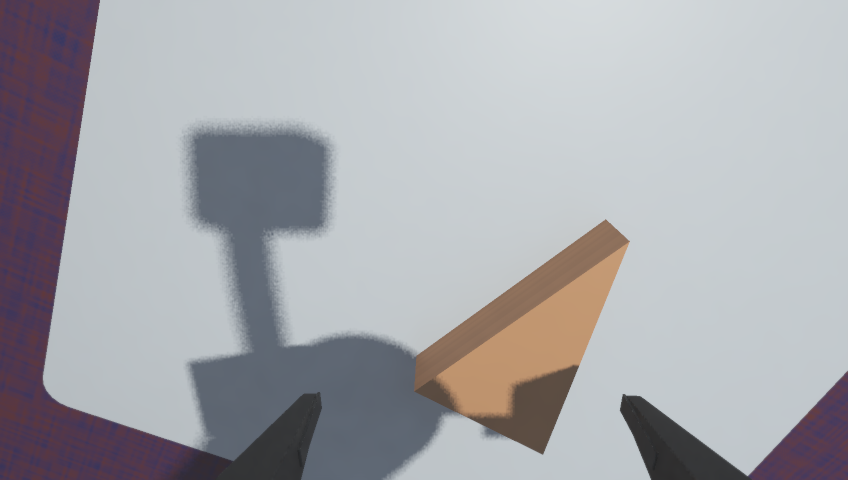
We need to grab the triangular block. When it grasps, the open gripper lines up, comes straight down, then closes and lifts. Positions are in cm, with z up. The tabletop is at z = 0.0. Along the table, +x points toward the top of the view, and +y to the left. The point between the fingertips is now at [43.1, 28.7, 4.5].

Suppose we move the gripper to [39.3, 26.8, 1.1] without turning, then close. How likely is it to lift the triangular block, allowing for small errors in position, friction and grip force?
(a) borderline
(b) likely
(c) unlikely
a

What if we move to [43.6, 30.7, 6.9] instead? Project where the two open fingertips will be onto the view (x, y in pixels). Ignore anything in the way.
[216, 449] and [577, 452]

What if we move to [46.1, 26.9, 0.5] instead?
[391, 255] and [642, 254]

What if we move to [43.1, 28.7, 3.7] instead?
[327, 381] and [610, 383]

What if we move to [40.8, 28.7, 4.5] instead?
[327, 459] and [609, 462]
